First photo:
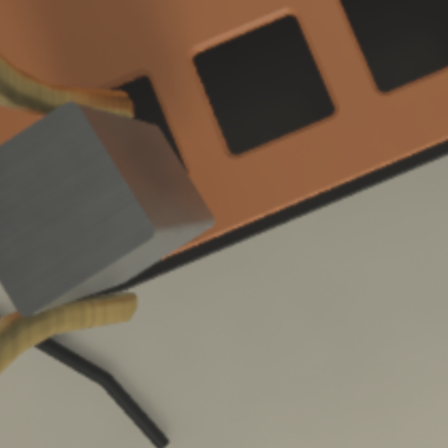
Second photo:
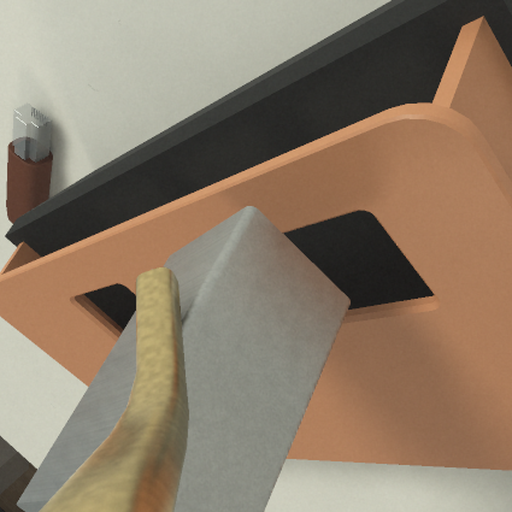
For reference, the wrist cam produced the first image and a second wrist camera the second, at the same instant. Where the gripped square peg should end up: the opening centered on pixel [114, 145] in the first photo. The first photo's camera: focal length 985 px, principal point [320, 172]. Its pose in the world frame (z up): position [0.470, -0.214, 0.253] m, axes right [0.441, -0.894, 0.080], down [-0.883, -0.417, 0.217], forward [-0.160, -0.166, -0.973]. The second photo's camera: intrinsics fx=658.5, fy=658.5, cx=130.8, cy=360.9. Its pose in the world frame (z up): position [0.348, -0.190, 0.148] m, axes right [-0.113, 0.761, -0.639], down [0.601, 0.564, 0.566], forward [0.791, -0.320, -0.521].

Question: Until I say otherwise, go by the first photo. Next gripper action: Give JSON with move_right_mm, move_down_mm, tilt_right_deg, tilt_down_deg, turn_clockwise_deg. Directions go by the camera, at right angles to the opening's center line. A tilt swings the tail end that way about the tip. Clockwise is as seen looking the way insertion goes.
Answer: {"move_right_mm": -7.9, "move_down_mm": -12.7, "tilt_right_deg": 1, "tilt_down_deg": -4, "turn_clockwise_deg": 9}

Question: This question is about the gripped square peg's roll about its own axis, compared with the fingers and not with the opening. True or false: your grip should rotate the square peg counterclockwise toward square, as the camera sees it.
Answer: False
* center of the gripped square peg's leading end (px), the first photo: [136, 204]
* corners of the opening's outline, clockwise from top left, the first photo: [41, 115], [146, 70], [188, 175], [82, 220]
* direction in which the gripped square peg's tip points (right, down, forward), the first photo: [0.07, 0.02, 1.00]
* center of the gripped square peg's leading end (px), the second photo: [254, 279]
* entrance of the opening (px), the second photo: [342, 274]
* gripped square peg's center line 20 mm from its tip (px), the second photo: [203, 377]
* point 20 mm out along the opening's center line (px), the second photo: [304, 367]
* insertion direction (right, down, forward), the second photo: [0.44, -0.81, 0.40]
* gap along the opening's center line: 13.1 mm
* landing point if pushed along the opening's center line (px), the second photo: [283, 219]
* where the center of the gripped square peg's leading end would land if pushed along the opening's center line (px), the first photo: [152, 208]
